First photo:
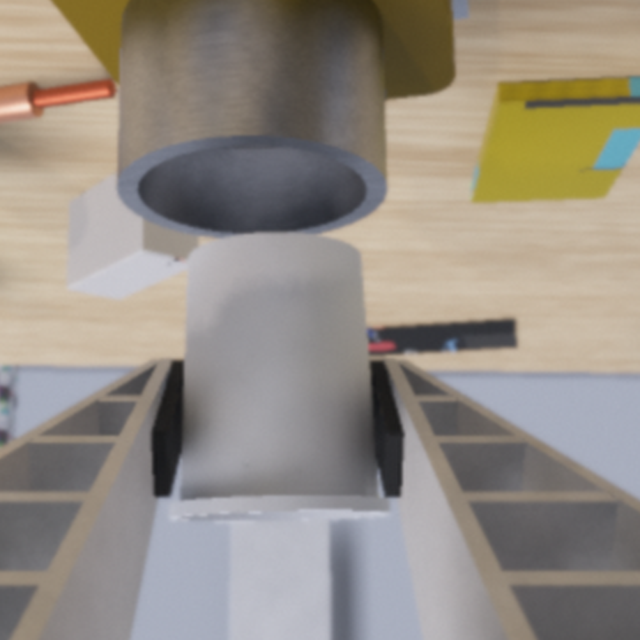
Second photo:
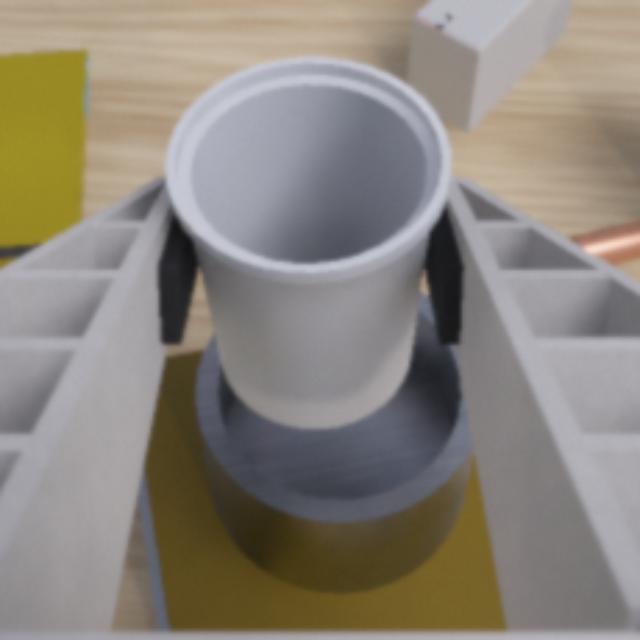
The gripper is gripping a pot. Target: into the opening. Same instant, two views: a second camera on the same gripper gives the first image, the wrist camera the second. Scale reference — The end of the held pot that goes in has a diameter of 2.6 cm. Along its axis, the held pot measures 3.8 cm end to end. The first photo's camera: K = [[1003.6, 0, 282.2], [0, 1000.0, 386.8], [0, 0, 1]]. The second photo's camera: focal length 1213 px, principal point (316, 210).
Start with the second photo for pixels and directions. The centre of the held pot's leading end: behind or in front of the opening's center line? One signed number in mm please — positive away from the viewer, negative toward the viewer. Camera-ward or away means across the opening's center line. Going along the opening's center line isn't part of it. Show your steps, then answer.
The second photo: leading end at (315, 343), opening at (339, 385)
The first photo: leading end at (274, 260), opening at (252, 194)
Let g be the gap along the axis, d the offset away from the second photo's camera, and s the offset to the right in the second photo
s ≈ -3.3 mm
In the second photo it looks 5.6 mm out along the axis: 0.49 g + 0.87 d + 0.02 s = 5.6
In the first photo it looks 9.6 mm out along the axis: 0.93 g + 0.38 d + 0.01 s = 9.6
Solving: g = 10.0 mm, d = 0.9 mm
Answer: 0.9
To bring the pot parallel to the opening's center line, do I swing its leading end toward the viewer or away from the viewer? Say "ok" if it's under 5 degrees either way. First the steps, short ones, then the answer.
If it were straight, the pot would be seen about 31° from end-on
It's seen about 33° from end-on
Its rear end leans 33 - 31 = 2° away from the viewer, so its leading end points toward the viewer
Answer: ok
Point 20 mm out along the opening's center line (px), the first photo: (252, 322)
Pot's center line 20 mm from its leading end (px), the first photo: (277, 391)
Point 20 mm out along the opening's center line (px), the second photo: (340, 309)
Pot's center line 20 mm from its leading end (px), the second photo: (312, 255)
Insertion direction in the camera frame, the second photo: [0.01, 0.61, 0.80]
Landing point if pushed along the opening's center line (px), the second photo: (316, 380)
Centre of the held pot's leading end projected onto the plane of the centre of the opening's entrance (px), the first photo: (274, 196)
